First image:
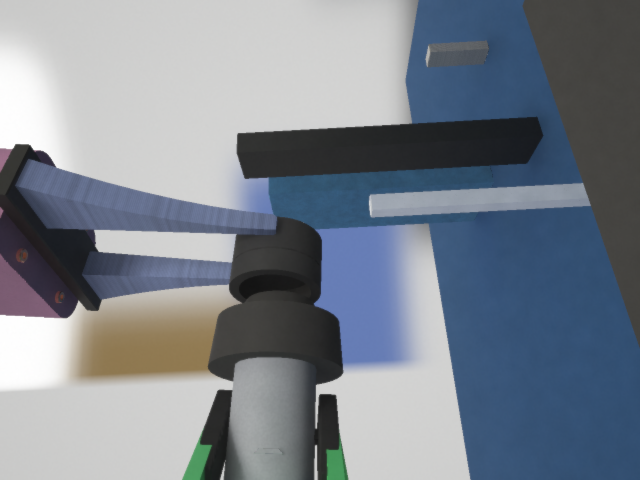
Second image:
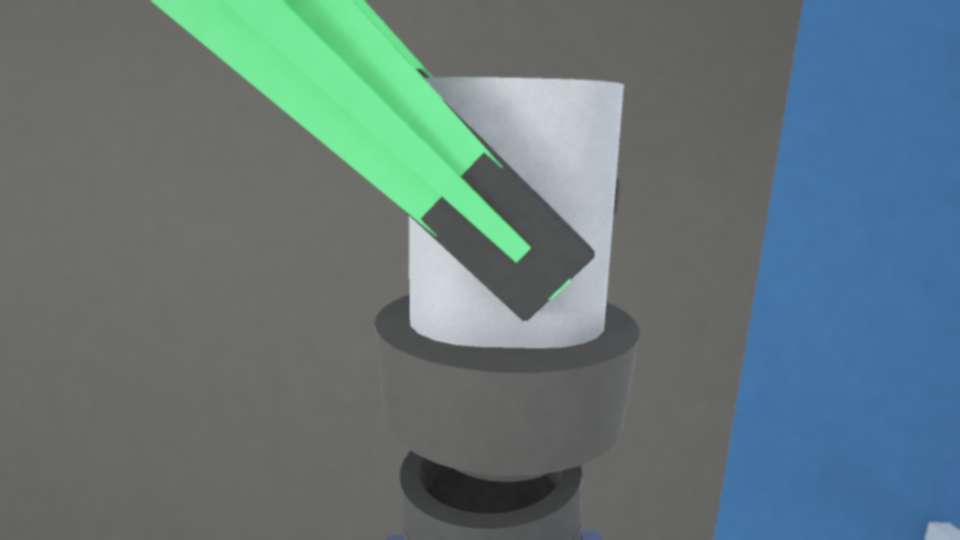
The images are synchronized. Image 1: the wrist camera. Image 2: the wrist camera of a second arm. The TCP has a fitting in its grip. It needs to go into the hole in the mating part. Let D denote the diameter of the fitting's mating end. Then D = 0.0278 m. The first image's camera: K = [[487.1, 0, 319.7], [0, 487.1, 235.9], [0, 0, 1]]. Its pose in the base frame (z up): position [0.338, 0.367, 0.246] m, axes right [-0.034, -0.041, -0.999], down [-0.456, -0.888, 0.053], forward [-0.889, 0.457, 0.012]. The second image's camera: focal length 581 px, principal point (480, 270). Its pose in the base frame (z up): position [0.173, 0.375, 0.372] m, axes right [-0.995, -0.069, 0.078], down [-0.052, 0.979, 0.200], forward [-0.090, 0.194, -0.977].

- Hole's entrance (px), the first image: (275, 291)
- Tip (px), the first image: (280, 304)
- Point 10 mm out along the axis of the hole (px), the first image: (273, 315)
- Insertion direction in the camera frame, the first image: [0.02, -0.84, 0.55]
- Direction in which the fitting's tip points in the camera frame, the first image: [0.01, -0.87, 0.50]
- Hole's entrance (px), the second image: (490, 466)
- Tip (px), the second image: (501, 442)
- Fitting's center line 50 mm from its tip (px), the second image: (510, 193)
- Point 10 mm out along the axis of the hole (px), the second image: (488, 421)
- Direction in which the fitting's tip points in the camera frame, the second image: [-0.02, 0.97, 0.25]
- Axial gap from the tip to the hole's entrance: 4.1 mm
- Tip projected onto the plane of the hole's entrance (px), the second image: (502, 459)
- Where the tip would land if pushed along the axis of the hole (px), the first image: (280, 294)
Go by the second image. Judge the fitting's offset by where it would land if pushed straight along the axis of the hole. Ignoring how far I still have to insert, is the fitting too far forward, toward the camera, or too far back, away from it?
It's too far back.
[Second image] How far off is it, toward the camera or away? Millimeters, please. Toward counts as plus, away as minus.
-2.2 mm
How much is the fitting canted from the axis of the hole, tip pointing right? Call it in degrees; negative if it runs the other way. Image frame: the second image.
-3.3
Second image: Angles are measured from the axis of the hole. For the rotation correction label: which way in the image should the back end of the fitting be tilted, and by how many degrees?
Left, 3.3°
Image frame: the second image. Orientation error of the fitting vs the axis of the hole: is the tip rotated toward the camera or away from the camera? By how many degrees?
Toward, 0.7°
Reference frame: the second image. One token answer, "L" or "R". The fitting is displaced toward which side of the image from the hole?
R
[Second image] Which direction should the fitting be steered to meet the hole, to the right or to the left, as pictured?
It should be steered to the left.
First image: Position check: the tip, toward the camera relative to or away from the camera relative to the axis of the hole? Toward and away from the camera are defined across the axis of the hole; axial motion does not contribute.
Away
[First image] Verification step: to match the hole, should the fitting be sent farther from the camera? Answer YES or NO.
NO
